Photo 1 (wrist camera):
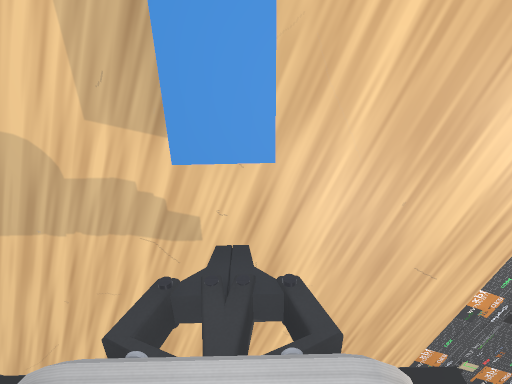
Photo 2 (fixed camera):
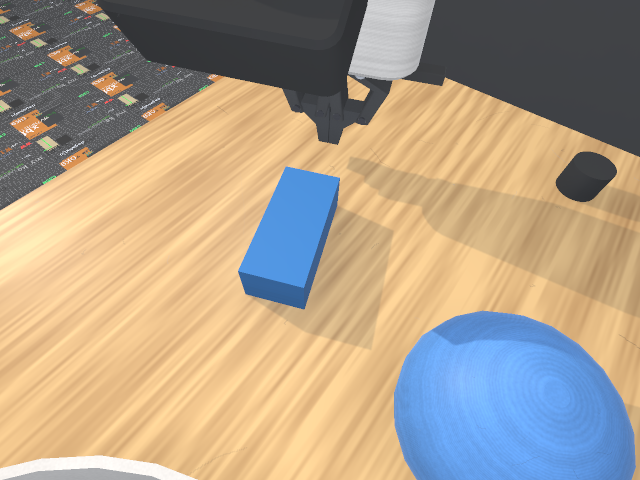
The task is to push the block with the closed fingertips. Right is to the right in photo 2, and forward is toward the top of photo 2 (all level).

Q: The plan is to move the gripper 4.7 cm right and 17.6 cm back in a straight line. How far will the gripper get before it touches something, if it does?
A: About 4.5 cm
